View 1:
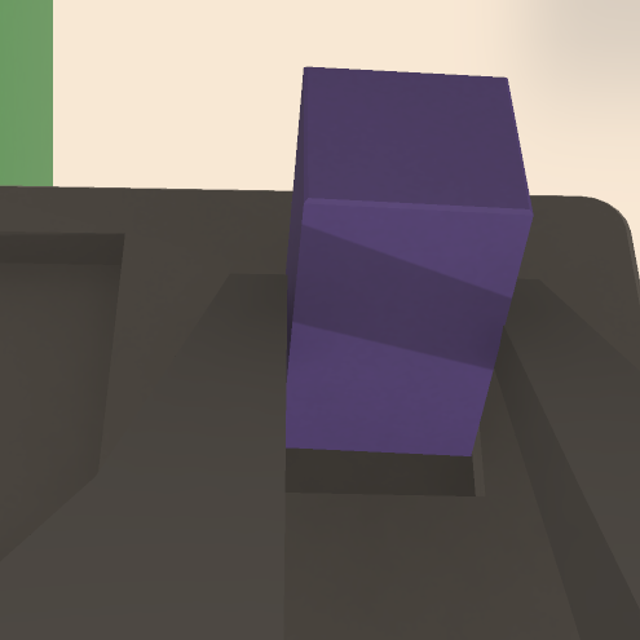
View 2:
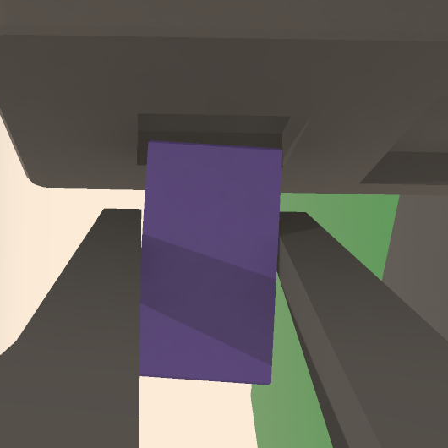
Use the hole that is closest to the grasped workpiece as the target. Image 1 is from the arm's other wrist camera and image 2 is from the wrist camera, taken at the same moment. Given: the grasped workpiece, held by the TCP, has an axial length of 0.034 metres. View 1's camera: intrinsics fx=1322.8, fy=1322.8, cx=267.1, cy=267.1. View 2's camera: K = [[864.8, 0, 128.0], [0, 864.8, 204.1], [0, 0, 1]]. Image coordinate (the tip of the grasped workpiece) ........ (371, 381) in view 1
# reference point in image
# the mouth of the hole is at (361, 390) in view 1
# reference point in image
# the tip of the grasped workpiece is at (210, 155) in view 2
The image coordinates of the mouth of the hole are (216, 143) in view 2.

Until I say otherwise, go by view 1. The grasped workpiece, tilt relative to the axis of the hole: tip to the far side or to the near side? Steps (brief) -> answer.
If it were straight, the grasped workpiece would be seen about 33° from end-on
It's seen about 41° from end-on
Its tail end leans 41 - 33 = 8° to the far side, so its tip points to the near side
Answer: Near side
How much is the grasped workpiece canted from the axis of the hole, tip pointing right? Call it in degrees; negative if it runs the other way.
-2
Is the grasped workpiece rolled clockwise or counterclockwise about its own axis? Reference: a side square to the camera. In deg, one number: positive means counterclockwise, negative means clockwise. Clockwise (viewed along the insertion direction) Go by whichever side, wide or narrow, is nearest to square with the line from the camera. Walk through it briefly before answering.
Across its tip, its midline runs from (281, 377) to (462, 385)
Square to the camera, that would run from (282, 366) to (462, 396)
So it's rolled about 9° counterclockwise
Answer: 9
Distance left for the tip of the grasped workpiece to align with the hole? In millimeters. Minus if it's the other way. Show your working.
Tip at (371, 381), hole at (361, 390)
Gap along the axis ≈ 2.0 mm
Pushed straight in, it lands at (370, 391)
Its miss has a component of 9.2 px right
Scale that way ≈ 9.13 px/mm
Offset = 9.2 / 9.13 = 1.0 mm
Answer: 1.0
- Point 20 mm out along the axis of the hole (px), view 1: (373, 282)
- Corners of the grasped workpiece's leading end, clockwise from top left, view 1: (282, 311), (454, 320), (470, 458), (280, 449)
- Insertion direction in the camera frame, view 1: [0.00, 0.60, 0.80]
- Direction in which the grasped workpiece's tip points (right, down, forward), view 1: [-0.05, 0.71, 0.70]
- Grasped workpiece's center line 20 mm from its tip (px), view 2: (202, 281)
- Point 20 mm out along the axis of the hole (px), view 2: (217, 267)
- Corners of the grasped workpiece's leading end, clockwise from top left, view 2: (148, 139), (282, 148), (263, 168), (147, 160)
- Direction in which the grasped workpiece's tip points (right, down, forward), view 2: [0.07, -0.99, 0.10]
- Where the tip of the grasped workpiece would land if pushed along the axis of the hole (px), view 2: (210, 142)
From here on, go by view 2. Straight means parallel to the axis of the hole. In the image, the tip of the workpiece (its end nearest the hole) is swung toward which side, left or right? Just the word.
right
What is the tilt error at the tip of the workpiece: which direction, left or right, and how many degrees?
Right, 3°
